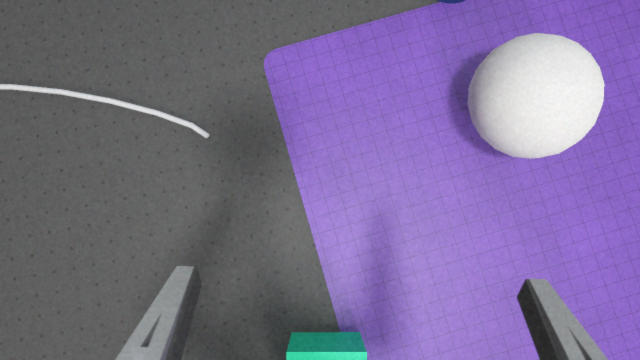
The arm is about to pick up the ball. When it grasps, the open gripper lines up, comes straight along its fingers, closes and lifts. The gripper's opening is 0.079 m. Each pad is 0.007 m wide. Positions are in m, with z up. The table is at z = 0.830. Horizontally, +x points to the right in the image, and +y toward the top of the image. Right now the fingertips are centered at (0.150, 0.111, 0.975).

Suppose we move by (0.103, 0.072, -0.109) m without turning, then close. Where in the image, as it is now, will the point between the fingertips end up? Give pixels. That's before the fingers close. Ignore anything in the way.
(545, 108)

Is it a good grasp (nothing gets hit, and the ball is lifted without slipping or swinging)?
Yes
